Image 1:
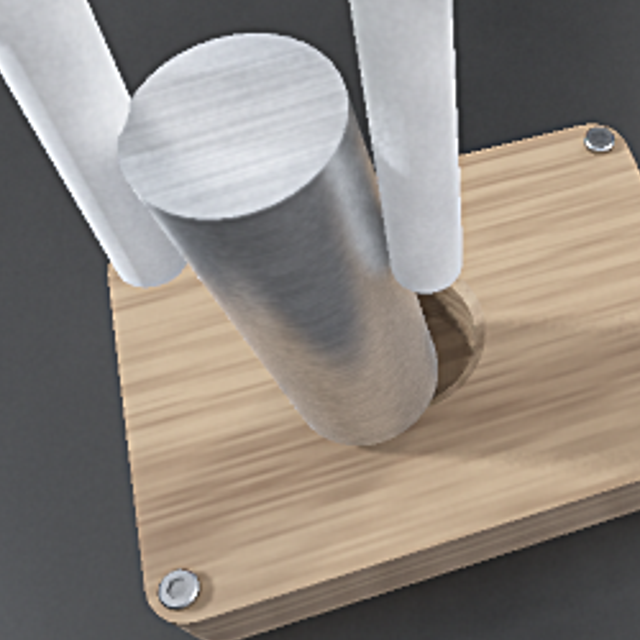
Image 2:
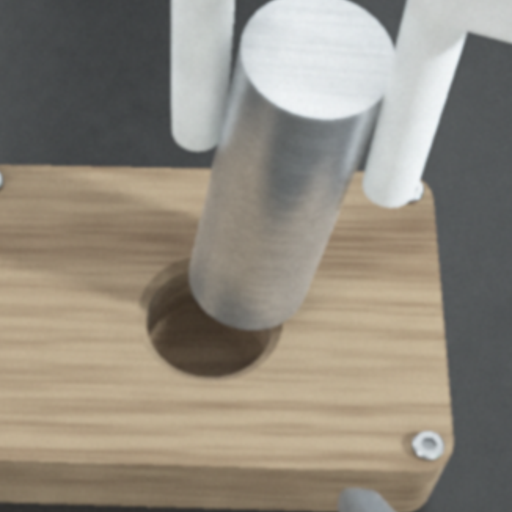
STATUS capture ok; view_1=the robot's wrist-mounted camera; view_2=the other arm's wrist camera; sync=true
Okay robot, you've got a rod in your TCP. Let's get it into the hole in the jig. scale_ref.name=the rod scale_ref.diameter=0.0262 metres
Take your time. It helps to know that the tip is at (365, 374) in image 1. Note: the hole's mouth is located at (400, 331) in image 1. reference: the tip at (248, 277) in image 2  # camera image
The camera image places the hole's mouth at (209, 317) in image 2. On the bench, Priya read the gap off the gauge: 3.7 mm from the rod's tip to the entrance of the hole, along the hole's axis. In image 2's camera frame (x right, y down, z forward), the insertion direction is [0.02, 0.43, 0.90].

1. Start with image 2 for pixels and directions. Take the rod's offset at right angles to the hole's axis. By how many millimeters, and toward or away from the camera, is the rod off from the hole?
9.0 mm away from the camera.
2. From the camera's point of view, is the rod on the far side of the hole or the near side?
The far side
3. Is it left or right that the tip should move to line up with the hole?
Left
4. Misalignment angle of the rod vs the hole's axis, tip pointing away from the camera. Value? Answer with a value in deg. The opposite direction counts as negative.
+1
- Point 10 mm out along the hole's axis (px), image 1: (395, 307)
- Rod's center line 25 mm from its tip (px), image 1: (332, 312)
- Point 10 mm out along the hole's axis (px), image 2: (212, 293)
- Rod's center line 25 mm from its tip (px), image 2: (268, 213)
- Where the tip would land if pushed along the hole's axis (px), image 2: (246, 286)
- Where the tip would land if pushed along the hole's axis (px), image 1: (367, 382)
